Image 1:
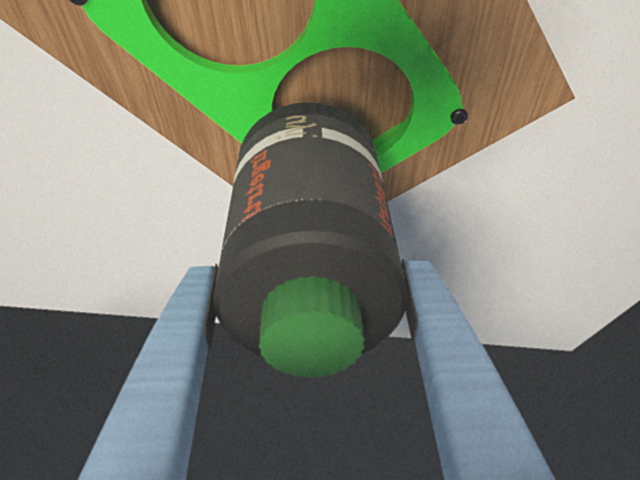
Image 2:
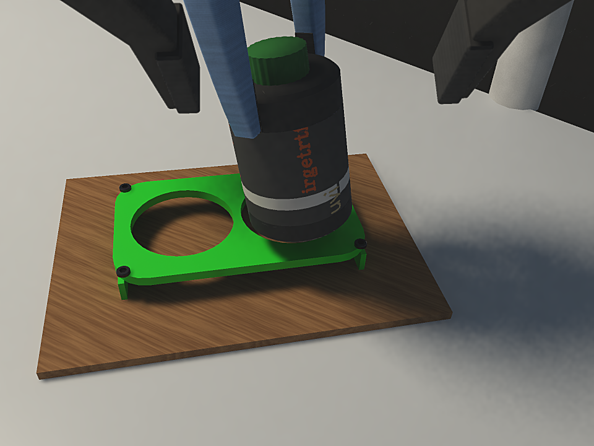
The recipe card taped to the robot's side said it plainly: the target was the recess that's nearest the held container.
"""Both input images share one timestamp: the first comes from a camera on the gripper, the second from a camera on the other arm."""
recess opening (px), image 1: (342, 113)
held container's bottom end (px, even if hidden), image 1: (307, 164)
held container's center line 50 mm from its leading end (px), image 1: (309, 248)
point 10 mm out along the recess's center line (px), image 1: (344, 129)
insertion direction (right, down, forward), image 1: [-0.04, -0.78, 0.63]
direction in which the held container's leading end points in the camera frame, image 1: [-0.03, -0.64, 0.76]
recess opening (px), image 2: (289, 210)
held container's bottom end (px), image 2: (301, 212)
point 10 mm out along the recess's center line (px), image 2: (290, 196)
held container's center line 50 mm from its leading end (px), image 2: (287, 126)
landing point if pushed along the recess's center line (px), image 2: (299, 232)
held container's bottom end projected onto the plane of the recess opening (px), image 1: (306, 141)

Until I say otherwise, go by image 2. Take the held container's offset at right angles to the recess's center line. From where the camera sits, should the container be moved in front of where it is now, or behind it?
behind

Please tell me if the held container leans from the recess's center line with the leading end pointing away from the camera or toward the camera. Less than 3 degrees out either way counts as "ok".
toward

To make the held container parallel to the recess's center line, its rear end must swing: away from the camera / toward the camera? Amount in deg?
toward, 4 degrees

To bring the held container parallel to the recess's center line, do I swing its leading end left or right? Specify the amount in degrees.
left, 10 degrees

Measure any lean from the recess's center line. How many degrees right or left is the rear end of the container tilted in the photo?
10° left.

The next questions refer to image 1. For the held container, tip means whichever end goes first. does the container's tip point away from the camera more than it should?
yes

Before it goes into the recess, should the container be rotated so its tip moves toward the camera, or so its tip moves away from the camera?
It should be rotated so its tip moves toward the camera.
